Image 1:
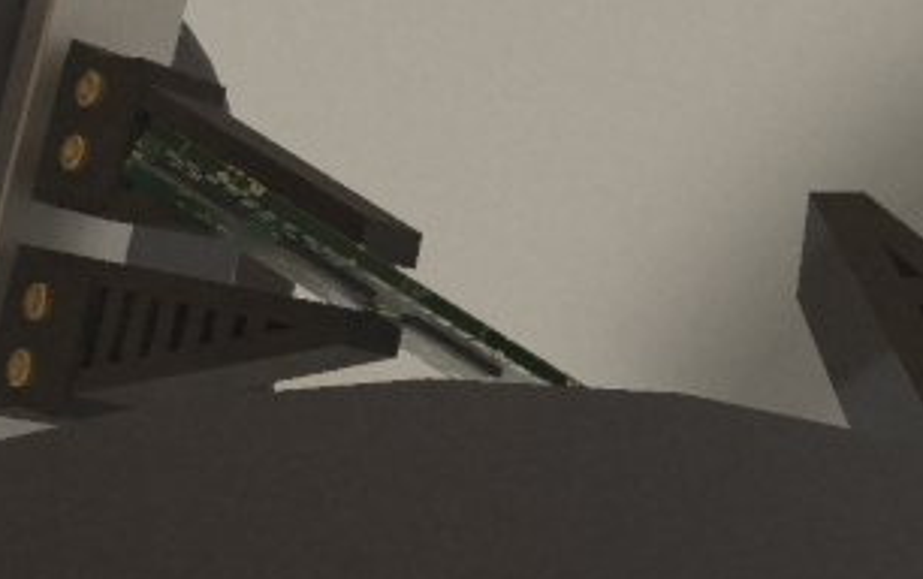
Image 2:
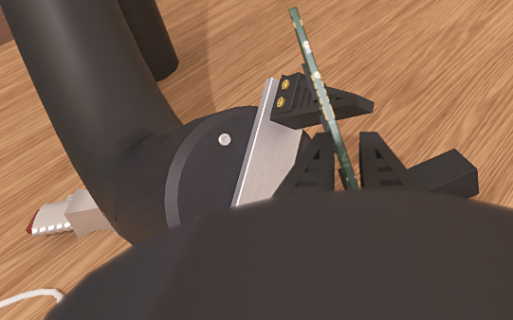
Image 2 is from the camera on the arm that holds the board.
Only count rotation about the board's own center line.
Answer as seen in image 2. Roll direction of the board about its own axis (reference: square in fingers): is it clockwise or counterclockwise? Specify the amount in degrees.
Counterclockwise, 18°
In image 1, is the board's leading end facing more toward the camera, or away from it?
Toward
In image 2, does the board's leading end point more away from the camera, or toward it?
Away
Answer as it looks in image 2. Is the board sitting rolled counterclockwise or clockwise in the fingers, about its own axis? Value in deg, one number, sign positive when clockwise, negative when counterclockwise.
-18
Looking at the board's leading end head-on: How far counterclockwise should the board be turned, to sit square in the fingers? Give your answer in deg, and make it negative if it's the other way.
18
